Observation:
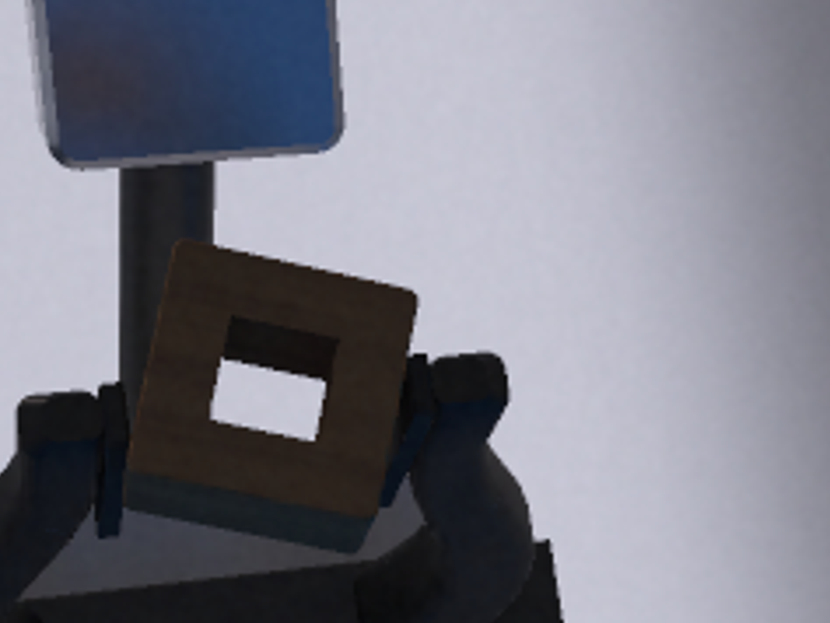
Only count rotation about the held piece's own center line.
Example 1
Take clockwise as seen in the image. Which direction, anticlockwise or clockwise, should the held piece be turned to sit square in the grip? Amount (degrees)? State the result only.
19° anticlockwise
